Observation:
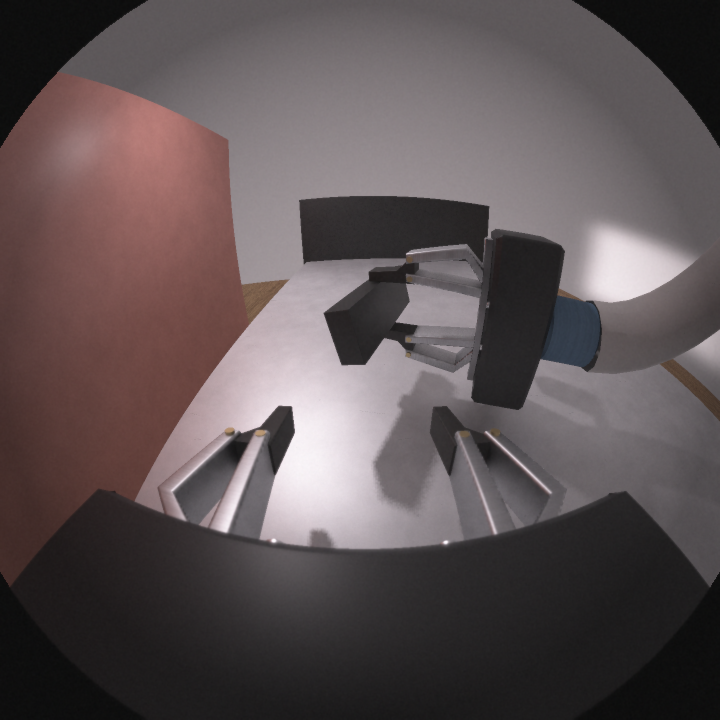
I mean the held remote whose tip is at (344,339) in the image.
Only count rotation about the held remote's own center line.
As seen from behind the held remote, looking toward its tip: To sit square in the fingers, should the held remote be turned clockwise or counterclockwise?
counterclockwise

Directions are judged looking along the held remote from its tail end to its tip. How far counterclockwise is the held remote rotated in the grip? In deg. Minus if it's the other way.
-12

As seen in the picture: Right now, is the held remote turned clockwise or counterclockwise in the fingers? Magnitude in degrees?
counterclockwise, 12°

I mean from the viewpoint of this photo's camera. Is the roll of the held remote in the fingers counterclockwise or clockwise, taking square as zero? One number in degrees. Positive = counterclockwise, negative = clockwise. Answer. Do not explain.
12
